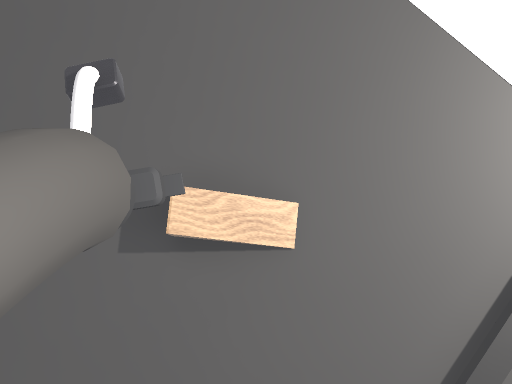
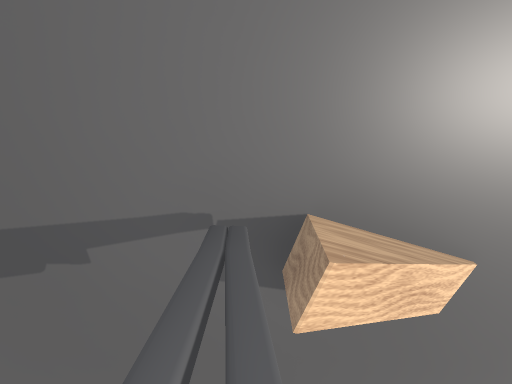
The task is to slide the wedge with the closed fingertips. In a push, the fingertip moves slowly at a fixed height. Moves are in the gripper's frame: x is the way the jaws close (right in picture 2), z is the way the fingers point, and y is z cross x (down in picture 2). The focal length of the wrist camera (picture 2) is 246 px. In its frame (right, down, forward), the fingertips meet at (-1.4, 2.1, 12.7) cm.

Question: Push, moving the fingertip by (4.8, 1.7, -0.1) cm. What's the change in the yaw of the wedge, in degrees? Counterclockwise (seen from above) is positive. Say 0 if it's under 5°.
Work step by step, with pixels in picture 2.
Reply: The push goes from (228, 233) to (316, 262).
In picture 2, it goes mostly right.
The center of mass is at (364, 276).
The push's line passes through the center of mass.
Pushing right, through the center of mass, slides it with almost no turn.
Answer: 0
